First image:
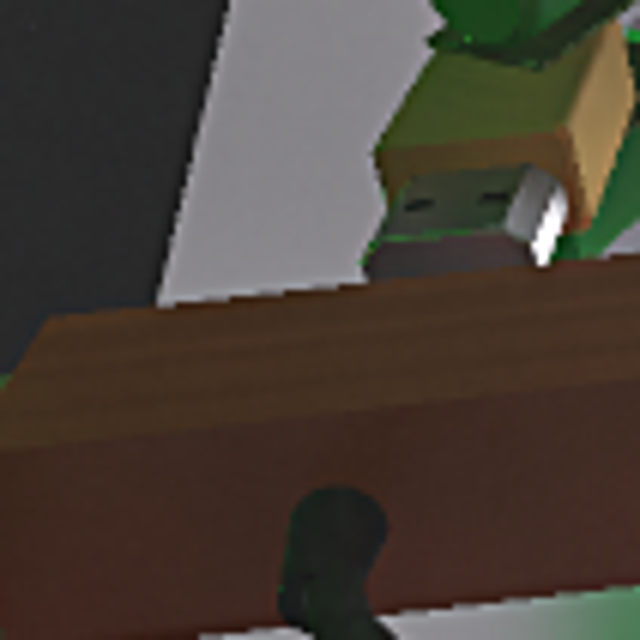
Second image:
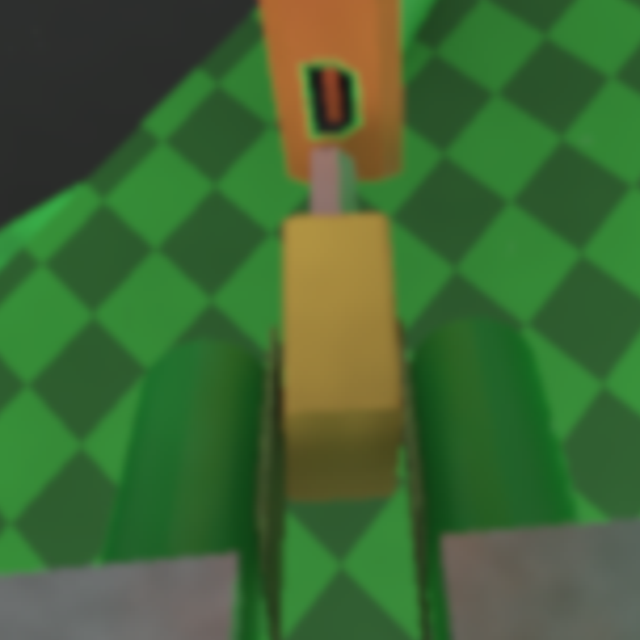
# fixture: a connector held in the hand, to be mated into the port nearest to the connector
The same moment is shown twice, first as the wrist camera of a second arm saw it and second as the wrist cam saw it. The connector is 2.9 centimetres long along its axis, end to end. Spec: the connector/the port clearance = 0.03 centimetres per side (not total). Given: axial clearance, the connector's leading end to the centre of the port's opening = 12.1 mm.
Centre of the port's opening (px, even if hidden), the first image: (392, 361)
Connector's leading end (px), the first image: (446, 259)
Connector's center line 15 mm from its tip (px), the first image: (499, 150)
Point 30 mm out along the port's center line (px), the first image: (462, 143)
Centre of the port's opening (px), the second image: (332, 100)
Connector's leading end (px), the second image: (331, 188)
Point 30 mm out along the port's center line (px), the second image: (334, 361)
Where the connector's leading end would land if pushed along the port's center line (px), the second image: (331, 92)
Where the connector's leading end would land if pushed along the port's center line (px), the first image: (416, 358)

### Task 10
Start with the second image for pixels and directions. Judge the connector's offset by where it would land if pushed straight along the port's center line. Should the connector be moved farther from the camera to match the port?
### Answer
Yes

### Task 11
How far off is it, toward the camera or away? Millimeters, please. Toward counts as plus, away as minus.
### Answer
+1.7 mm

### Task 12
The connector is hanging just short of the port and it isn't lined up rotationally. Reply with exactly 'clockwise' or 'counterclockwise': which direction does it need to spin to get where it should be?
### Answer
counterclockwise

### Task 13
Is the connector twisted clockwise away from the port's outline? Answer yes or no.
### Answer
Yes

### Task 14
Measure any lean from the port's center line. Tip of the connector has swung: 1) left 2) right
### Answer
1

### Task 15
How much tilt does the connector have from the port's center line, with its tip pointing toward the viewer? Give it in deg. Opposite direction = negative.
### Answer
-8

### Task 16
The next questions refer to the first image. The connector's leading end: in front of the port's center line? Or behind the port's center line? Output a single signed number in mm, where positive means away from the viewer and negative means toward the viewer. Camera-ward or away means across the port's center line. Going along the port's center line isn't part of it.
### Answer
-0.7
